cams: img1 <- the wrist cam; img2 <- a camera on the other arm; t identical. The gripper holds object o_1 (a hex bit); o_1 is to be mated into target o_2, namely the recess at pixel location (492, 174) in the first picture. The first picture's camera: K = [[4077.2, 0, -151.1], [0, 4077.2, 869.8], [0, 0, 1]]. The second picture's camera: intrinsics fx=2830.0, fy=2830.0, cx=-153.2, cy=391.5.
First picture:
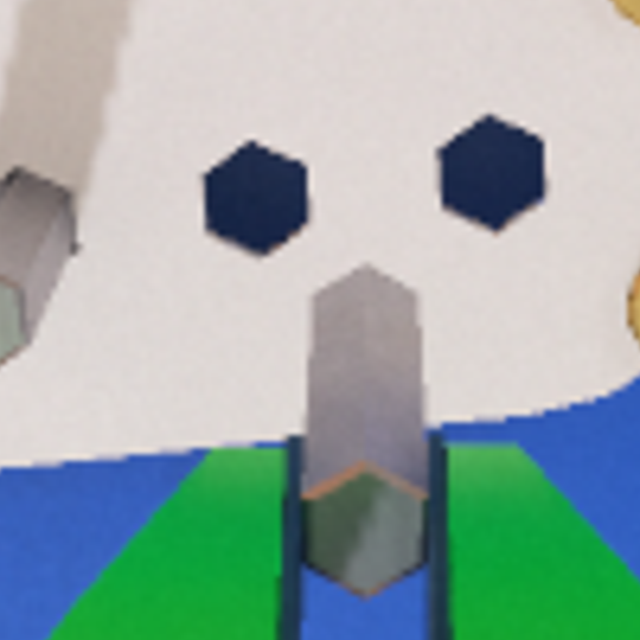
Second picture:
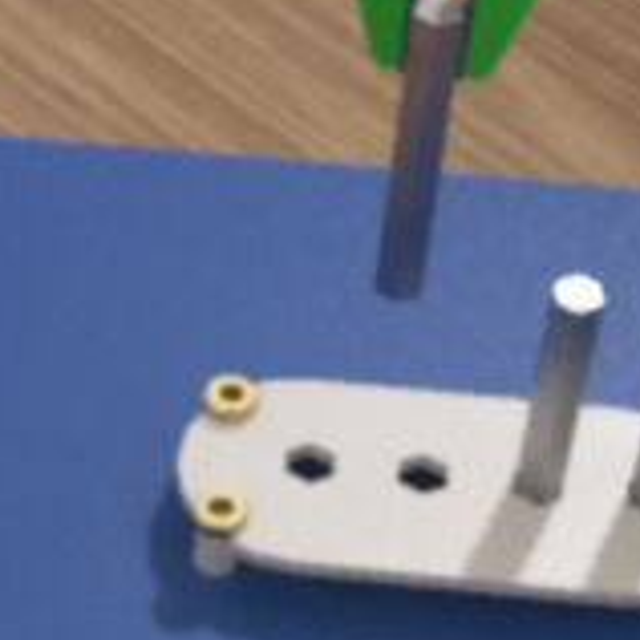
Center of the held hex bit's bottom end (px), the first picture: (365, 321)
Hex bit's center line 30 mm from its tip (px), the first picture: (365, 475)
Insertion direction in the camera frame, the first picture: [0.12, -0.30, 0.95]
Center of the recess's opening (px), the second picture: (310, 463)
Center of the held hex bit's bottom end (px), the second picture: (398, 288)
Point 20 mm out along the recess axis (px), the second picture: (325, 345)
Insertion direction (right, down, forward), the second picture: [0.03, 0.70, 0.71]
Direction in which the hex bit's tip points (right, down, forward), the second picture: [0.02, 0.74, 0.67]
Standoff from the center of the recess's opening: 27.4 mm
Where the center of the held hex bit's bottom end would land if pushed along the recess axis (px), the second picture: (373, 452)
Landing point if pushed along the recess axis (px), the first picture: (366, 238)
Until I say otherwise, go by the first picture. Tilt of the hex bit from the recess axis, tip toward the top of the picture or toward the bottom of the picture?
Up
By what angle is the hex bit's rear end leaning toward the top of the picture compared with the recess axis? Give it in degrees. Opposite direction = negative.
-3
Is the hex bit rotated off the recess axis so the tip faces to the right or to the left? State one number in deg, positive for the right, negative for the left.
0
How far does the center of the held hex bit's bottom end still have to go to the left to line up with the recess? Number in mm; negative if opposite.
-7.0
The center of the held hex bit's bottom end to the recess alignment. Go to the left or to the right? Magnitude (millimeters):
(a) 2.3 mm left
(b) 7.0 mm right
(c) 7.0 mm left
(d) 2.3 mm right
b
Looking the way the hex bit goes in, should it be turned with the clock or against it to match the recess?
Against it
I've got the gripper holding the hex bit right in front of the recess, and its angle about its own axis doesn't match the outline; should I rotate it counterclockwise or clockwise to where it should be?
Rotate it 6° counterclockwise.
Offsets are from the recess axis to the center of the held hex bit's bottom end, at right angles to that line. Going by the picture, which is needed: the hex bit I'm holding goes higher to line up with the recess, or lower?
higher
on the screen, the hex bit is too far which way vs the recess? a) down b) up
a
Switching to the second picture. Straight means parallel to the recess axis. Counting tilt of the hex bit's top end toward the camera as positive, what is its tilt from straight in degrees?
-3°
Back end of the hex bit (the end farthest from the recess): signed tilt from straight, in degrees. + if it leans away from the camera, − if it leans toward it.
3°
